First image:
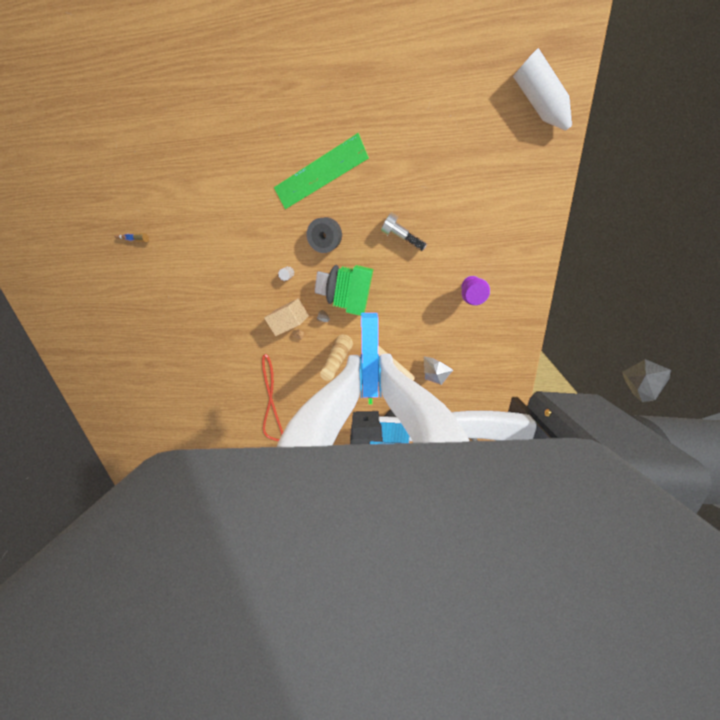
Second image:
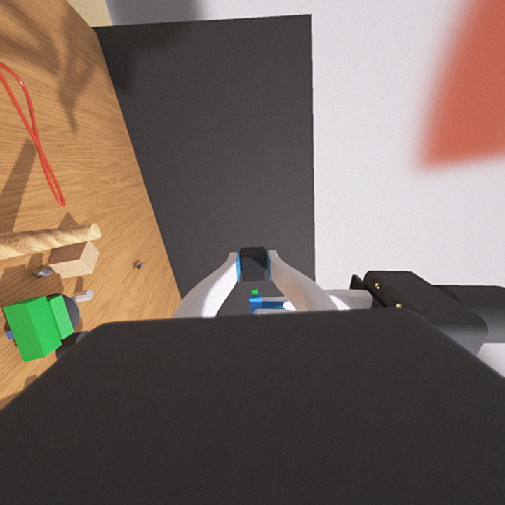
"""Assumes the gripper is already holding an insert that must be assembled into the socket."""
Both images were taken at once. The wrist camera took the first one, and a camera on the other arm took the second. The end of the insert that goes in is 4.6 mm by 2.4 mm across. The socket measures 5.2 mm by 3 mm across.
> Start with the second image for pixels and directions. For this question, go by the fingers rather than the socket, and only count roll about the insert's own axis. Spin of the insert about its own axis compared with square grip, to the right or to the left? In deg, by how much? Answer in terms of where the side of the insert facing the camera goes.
Unclear from this view: probably between 22° left and 22° right. A closer look or another angle would help.
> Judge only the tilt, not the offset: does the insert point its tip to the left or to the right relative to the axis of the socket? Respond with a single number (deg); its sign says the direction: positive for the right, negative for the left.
-2
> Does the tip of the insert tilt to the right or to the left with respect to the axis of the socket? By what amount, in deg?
2° left
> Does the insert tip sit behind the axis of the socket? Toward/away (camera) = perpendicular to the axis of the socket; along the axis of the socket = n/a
no
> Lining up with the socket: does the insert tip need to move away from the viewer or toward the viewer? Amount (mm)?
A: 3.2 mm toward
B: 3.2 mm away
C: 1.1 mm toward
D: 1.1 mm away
B
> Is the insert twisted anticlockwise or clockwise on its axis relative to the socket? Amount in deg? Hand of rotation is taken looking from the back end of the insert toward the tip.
Hard to tell from this view: probably between 21° clockwise and 23° anticlockwise. A closer look or another angle would help.
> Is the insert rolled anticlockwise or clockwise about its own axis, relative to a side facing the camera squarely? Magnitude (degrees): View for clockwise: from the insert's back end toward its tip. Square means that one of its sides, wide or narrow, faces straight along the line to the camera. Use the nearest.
Hard to tell from this view: somewhere between 63° clockwise and 25° anticlockwise. A closer look or another angle would help.
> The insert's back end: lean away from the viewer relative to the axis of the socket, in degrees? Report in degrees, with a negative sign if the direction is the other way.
-1
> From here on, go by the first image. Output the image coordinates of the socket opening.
(365, 418)
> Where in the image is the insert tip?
(370, 402)
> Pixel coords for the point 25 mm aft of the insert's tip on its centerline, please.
(370, 364)
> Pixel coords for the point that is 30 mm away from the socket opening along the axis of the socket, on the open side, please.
(363, 374)
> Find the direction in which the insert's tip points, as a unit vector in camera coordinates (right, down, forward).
[0.01, 0.92, 0.40]
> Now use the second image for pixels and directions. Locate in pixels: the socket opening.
(253, 276)
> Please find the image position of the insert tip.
(254, 289)
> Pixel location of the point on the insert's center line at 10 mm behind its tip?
(255, 299)
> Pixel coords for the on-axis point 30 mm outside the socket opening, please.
(255, 305)
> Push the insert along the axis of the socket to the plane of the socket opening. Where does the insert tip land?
(254, 277)
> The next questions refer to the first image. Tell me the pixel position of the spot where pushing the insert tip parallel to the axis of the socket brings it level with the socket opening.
(370, 418)
